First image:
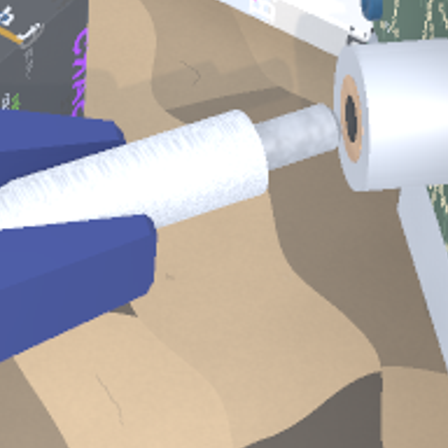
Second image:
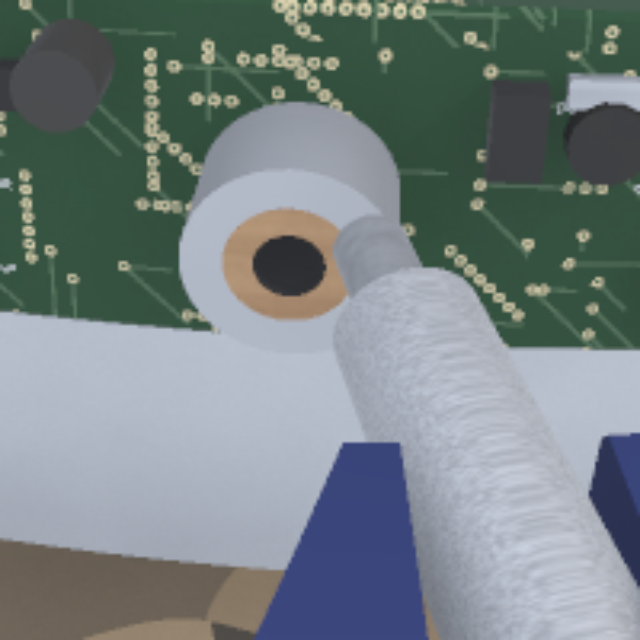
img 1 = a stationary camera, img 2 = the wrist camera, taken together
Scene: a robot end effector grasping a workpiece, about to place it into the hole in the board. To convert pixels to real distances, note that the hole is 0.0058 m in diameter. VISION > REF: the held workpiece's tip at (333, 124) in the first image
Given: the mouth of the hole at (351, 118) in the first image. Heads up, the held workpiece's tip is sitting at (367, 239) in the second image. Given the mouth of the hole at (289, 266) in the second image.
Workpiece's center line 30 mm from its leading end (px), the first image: (96, 201)
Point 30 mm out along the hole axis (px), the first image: (102, 138)
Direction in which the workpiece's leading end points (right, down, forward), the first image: [0.91, -0.30, 0.27]
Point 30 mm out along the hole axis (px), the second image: (247, 536)
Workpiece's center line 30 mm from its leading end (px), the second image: (500, 532)
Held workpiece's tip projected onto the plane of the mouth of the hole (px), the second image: (368, 212)
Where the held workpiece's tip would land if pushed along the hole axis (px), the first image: (367, 121)

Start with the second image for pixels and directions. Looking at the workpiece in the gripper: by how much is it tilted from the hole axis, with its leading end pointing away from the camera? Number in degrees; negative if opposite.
-1

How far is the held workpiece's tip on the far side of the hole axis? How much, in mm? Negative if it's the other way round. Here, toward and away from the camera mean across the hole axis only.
-6

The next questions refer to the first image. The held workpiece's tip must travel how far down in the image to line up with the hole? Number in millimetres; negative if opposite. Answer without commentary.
0

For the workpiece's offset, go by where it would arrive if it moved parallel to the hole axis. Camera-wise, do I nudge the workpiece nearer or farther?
farther

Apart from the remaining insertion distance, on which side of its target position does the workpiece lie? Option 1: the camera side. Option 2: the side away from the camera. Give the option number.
1
